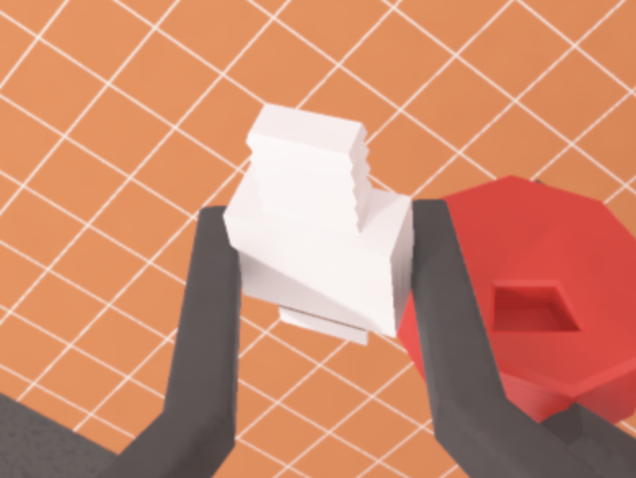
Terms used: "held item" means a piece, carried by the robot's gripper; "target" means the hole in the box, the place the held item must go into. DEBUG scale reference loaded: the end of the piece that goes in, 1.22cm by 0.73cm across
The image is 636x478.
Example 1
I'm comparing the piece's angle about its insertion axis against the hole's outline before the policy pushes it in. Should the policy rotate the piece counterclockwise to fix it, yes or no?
Yes.
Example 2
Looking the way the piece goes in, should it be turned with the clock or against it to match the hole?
Against it
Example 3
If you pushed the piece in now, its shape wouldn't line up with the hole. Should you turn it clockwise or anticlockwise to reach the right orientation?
Turn it anticlockwise.
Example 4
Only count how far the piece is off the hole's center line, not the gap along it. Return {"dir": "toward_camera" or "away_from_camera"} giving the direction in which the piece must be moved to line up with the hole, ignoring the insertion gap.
{"dir": "away_from_camera"}
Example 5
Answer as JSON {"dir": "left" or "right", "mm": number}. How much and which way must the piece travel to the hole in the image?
{"dir": "right", "mm": 26.6}
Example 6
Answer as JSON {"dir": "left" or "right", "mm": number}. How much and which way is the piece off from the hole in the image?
{"dir": "left", "mm": 26.6}
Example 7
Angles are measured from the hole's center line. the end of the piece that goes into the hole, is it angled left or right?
right
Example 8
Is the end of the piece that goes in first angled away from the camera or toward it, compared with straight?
away
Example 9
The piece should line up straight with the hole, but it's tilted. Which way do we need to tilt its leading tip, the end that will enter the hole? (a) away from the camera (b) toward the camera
b
